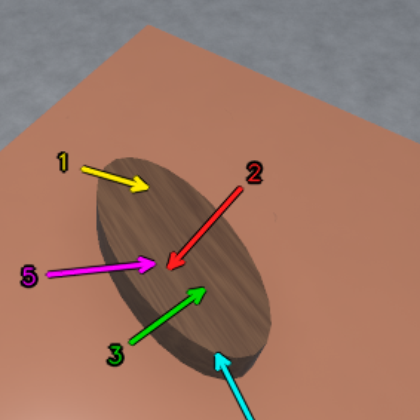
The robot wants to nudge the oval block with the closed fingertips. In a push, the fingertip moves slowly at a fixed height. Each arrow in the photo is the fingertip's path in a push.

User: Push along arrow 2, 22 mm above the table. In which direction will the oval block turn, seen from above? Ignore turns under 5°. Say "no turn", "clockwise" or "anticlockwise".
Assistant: no turn
